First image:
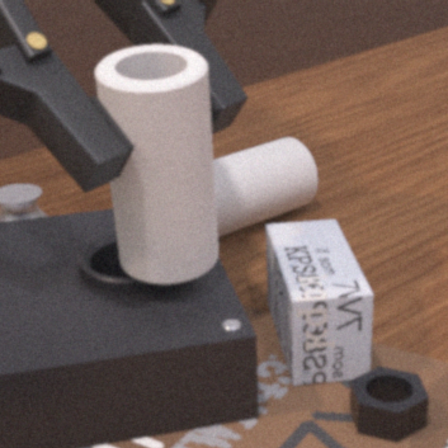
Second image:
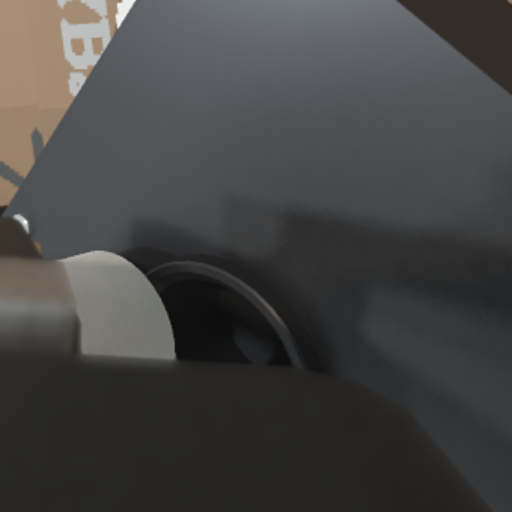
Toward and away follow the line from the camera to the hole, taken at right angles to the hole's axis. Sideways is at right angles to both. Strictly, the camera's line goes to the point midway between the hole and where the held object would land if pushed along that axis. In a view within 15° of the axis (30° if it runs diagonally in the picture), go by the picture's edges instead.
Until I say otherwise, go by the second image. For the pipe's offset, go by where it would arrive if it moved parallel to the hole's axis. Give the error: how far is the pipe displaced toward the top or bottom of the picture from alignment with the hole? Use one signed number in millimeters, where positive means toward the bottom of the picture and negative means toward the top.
-13.0 mm
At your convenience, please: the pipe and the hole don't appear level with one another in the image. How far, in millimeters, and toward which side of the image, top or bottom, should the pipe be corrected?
Toward the bottom, 13.0 mm
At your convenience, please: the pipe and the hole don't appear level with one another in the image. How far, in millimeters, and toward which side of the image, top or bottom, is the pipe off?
Toward the top, 13.0 mm
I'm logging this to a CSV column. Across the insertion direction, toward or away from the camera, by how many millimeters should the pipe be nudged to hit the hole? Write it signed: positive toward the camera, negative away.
10.0
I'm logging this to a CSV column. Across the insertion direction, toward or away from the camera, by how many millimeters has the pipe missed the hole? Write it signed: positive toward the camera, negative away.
-10.0
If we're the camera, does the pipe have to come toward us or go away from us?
toward us
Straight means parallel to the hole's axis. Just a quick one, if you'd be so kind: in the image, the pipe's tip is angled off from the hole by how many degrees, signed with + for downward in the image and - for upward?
+7°
